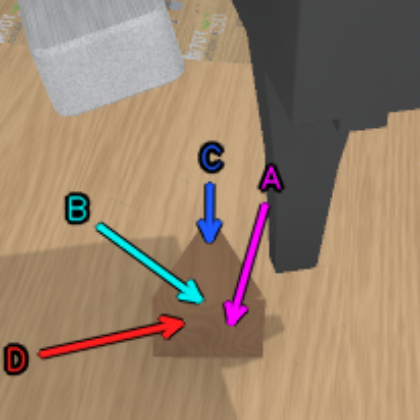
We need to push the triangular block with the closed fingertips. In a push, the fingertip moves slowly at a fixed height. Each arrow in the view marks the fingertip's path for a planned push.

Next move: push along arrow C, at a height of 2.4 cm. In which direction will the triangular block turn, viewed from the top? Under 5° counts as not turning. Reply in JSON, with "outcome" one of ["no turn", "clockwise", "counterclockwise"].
{"outcome": "no turn"}

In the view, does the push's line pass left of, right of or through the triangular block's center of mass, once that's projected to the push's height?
Through it

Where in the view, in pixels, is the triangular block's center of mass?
(208, 298)

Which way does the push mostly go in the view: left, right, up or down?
down

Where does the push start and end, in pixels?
From (209, 185) to (209, 238)
